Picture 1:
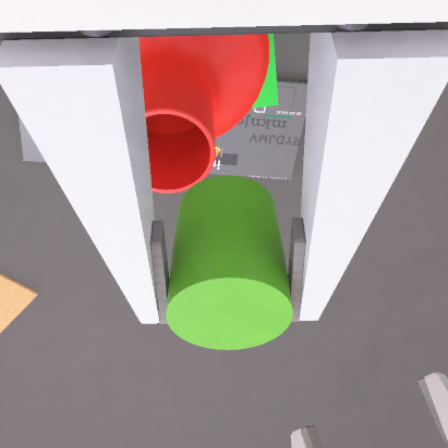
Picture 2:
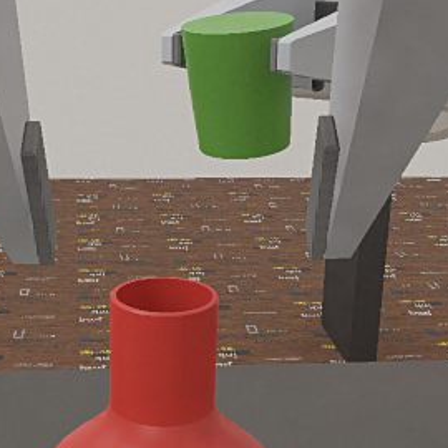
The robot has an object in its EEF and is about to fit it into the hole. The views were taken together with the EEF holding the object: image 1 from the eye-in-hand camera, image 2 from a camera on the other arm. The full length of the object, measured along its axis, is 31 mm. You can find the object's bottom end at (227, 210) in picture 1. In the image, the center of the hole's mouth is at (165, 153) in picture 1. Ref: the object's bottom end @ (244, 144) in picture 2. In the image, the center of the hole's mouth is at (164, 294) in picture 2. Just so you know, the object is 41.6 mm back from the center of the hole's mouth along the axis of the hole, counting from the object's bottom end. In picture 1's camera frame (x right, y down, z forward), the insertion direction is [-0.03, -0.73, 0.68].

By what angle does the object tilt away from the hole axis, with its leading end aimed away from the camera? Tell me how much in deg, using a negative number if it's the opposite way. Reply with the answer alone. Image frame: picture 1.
-8
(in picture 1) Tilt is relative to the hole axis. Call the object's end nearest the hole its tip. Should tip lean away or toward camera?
away
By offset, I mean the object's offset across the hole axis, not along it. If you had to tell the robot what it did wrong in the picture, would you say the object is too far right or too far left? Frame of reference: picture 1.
I'd say it's too far right.
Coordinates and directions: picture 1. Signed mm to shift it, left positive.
15.8 mm
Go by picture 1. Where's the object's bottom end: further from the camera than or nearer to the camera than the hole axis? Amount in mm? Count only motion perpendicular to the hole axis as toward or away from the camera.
11.7 mm nearer
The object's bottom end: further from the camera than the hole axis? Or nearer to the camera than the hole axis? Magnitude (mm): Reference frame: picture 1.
11.7 mm nearer
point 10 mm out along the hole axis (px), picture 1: (165, 173)
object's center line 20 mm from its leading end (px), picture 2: (239, 66)
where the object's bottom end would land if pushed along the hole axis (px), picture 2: (237, 298)
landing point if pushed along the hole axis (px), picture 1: (220, 117)
